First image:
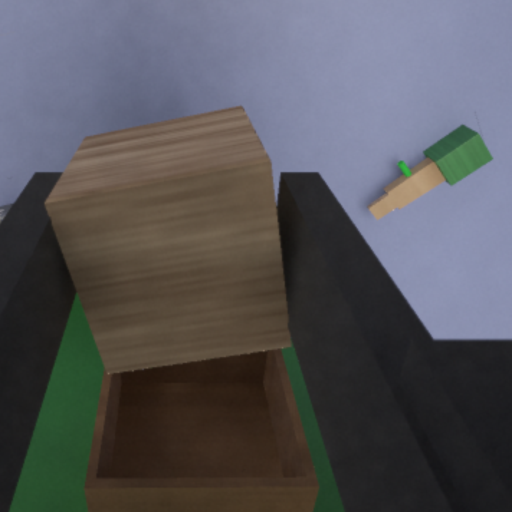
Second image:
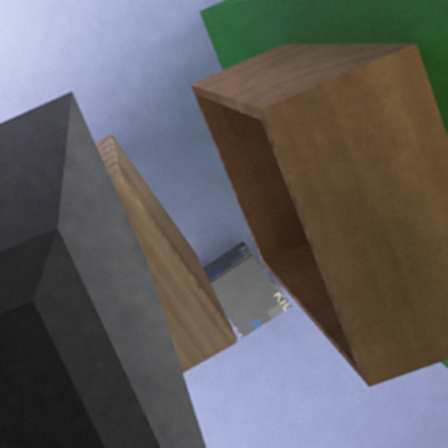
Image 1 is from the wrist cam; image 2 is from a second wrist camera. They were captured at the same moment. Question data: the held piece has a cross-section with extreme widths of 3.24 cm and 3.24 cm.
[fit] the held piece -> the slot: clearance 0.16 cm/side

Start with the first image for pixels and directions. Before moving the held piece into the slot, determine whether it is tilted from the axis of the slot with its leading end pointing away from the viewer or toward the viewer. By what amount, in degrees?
1 degree toward
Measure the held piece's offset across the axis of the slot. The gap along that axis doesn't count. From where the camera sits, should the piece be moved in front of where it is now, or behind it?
in front
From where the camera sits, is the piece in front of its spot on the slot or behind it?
behind
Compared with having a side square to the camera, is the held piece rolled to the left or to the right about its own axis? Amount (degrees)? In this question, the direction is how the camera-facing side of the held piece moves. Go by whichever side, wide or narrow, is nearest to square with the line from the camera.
6 degrees left
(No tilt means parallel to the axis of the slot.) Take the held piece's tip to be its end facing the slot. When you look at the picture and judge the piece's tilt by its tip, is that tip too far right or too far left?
The tip is too far right.
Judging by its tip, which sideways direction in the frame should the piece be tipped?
Left
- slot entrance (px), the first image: x=196, y=394
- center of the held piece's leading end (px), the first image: x=195, y=306
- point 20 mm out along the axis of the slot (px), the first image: x=199, y=317
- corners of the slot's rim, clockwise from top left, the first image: x=117, y=335, x=269, y=334, x=306, y=477, x=95, y=478
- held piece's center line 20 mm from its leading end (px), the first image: x=175, y=220
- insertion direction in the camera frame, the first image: [0.00, 0.86, 0.51]
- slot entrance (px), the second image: x=262, y=206
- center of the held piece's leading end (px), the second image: x=166, y=222
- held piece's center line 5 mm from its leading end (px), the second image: x=142, y=237
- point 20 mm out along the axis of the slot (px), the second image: x=144, y=254
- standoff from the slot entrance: 15 mm
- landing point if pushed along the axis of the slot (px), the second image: x=243, y=191
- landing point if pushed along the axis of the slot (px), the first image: x=193, y=358
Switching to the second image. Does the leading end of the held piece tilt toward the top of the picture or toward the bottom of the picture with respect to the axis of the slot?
up
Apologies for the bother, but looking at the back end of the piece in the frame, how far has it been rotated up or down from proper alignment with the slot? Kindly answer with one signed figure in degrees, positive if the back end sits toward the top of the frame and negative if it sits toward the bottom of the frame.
-10°
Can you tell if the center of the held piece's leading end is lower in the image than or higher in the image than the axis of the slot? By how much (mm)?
4 mm higher
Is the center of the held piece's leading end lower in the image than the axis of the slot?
no
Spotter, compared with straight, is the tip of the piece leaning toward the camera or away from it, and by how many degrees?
Toward the camera, 6°
